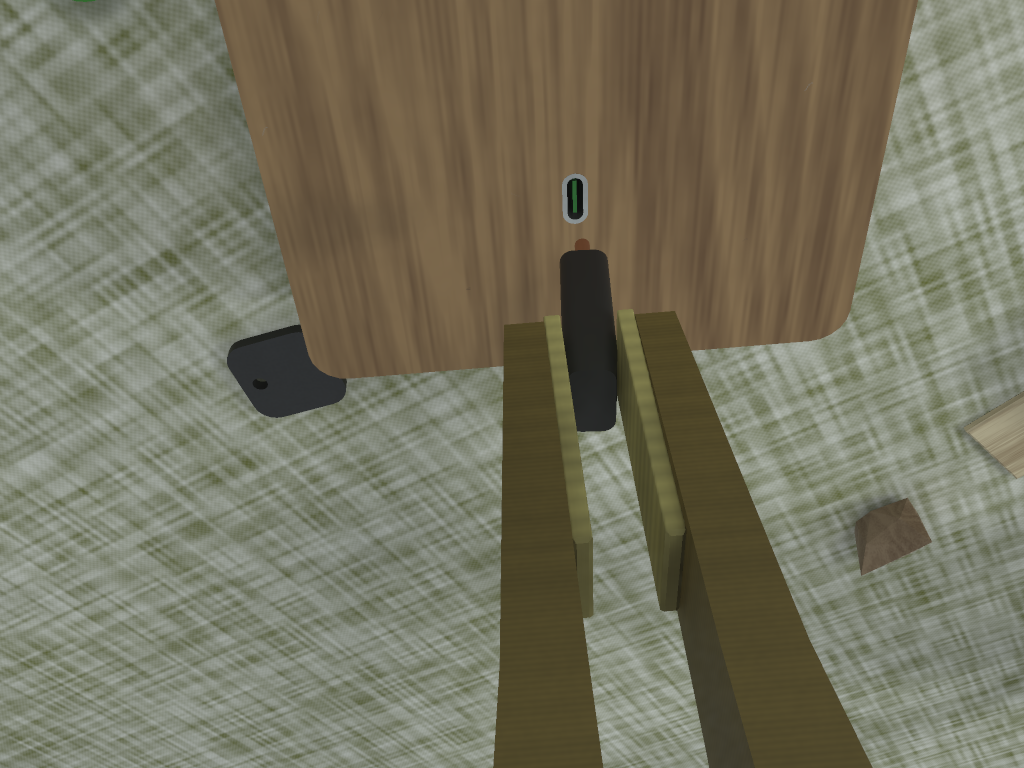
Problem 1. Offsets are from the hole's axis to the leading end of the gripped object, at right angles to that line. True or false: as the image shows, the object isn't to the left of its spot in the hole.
False
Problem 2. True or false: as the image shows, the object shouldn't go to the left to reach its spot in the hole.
True
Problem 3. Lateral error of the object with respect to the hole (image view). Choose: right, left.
Left
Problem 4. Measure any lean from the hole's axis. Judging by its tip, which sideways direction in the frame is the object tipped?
Right
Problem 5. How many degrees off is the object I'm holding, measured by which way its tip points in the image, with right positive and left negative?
4°
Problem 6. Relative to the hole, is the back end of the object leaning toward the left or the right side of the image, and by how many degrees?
Toward the left side, 4 degrees
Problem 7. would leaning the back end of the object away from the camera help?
yes
